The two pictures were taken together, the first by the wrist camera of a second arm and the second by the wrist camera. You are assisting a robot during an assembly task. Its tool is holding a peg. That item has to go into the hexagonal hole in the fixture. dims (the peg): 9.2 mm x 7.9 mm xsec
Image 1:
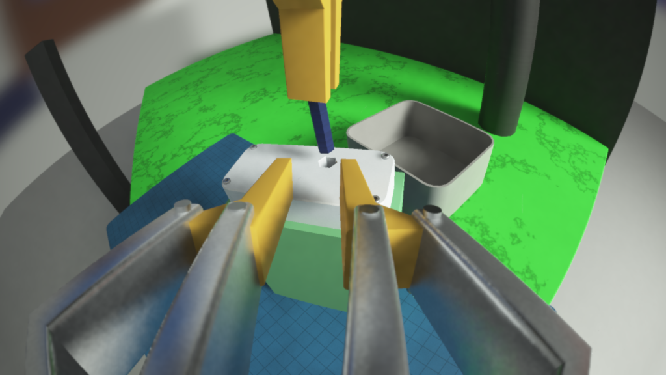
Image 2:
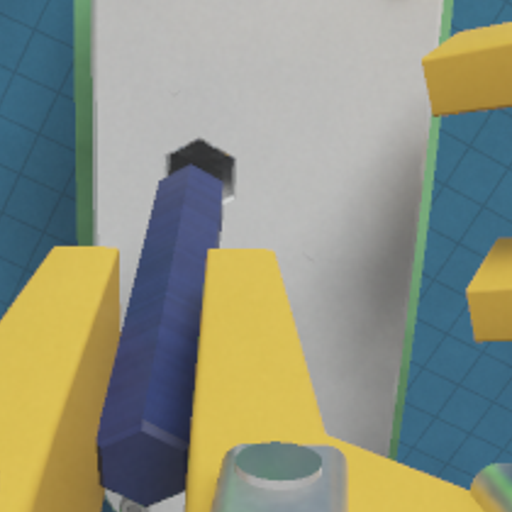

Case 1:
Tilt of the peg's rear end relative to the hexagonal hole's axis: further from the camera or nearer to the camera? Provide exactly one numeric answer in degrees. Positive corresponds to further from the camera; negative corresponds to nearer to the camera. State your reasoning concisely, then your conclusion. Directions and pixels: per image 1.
Tip at (326, 150)
20 mm back along its center line: (319, 116)
If it were straight, that would be at (320, 117)
The difference has a component of 0.7 px further from the camera
At about 0.95 px/mm, that's 0.7 / 0.95 = 0.7 mm
Its rear end leans asin(0.7 / 20) = 2° that way, so its tip points nearer to the camera
=> 2
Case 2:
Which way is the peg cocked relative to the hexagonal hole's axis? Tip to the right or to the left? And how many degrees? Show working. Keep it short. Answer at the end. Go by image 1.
Tip at (326, 150)
20 mm back along its center line: (319, 116)
If it were straight, that would be at (320, 117)
The difference has a component of 0.6 px to the left
At about 2.04 px/mm, that's 0.6 / 2.04 = 0.3 mm
Its rear end leans asin(0.3 / 20) = 1° that way, so its tip points to the right
=> 1 degree right
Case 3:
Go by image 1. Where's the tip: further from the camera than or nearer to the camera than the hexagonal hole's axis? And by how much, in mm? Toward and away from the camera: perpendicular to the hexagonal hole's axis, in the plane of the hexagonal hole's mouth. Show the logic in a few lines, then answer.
Image 1: tip at (326, 150), hexagonal hole at (327, 161)
Image 2: tip at (191, 196), hexagonal hole at (198, 177)
Let g be the gap along the axis, d the offset away from image 1's camera, and s the offset to the right in image 1
s ≈ 0.6 mm
In image 1 it looks 6.3 mm out along the axis: 0.79 g + 0.61 d = 6.3
In image 2 it looks -0.6 mm across the axis (right is positive): -0.88 d - 0.47 s = -0.6
Solving: g = 7.7 mm, d = 0.4 mm
=> 0.4 mm further
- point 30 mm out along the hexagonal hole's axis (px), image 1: (318, 113)
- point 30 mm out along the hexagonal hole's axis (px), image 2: (188, 277)
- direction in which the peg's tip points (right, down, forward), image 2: [0.04, -0.54, 0.84]
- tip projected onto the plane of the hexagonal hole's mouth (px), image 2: (194, 174)
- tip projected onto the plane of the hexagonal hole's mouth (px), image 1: (328, 161)
